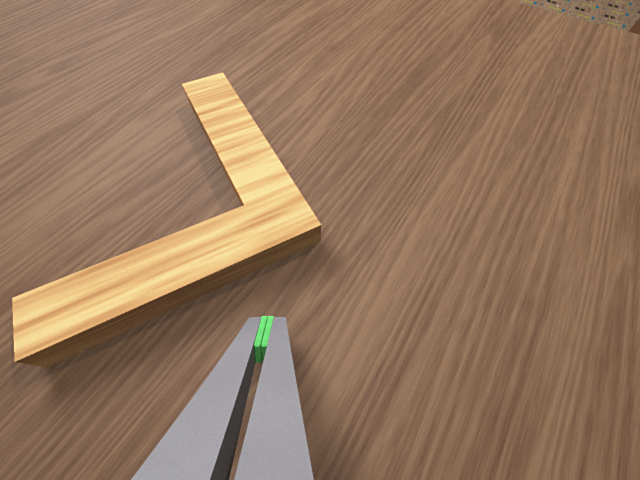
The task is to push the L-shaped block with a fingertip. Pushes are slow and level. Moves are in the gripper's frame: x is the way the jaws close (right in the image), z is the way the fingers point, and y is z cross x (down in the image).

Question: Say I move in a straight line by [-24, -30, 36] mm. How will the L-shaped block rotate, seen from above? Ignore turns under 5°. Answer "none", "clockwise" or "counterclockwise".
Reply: none
